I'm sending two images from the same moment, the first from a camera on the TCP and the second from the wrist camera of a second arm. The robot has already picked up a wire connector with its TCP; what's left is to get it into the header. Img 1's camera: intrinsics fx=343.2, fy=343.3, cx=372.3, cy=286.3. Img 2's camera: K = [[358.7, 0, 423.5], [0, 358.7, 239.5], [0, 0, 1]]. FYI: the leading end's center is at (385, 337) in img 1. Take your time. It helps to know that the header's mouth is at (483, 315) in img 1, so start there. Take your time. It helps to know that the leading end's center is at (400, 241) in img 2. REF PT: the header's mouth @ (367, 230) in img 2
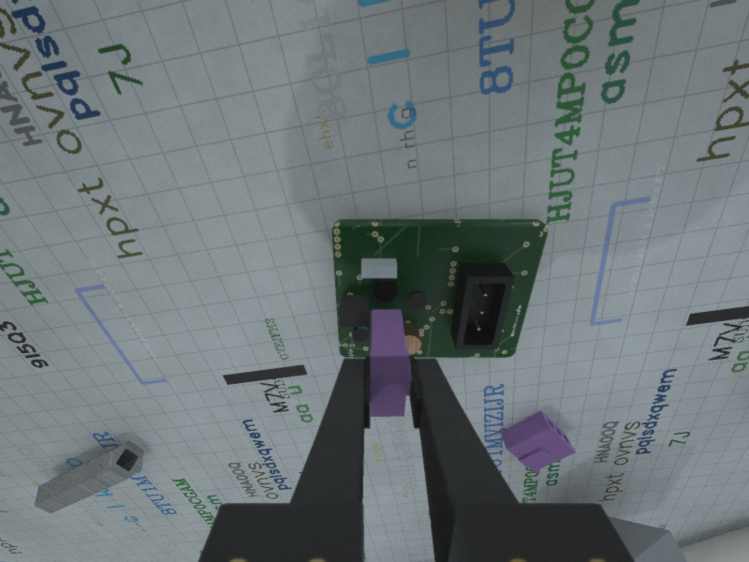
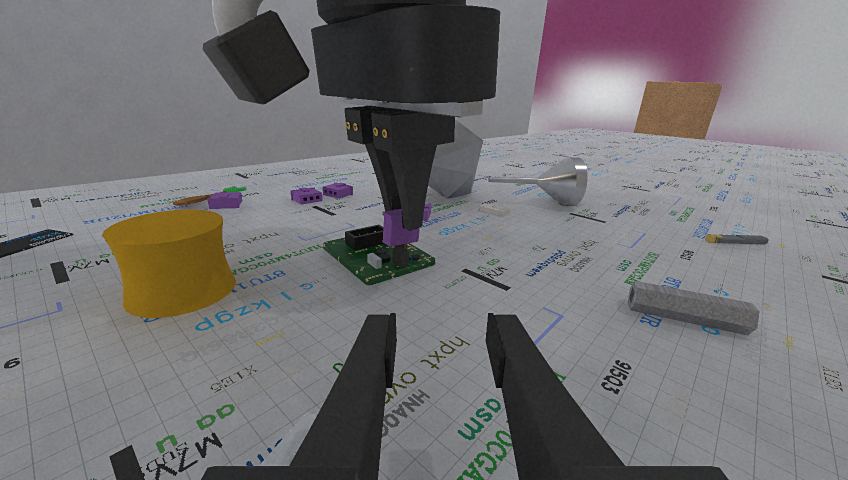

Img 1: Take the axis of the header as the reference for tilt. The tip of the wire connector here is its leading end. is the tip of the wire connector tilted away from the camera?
no
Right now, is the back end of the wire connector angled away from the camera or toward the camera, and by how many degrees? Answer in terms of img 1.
Away from the camera, 4 degrees
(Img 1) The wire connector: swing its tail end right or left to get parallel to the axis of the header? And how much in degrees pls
1° right
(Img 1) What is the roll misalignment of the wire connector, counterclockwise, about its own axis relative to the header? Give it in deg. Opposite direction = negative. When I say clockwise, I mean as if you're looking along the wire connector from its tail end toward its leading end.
0
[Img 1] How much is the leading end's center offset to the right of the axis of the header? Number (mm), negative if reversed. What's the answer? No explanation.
-29
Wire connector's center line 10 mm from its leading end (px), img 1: (387, 362)
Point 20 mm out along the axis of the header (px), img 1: (507, 364)
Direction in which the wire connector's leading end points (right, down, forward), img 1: [-0.01, -0.56, 0.83]
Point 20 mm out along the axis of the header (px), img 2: (366, 201)
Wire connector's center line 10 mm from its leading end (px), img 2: (402, 226)
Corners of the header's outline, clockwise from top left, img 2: (348, 231), (377, 225), (385, 229), (355, 236)
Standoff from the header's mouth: 1 mm
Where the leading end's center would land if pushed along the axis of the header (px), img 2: (400, 243)
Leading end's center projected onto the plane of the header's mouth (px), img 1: (385, 335)
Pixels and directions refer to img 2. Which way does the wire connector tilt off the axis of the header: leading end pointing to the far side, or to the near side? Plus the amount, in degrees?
2° to the near side
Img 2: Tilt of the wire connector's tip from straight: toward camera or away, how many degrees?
Toward, 2°
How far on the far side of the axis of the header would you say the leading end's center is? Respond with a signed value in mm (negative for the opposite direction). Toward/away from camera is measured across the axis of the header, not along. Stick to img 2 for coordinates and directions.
-20
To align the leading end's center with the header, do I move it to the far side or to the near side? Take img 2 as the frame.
Far side
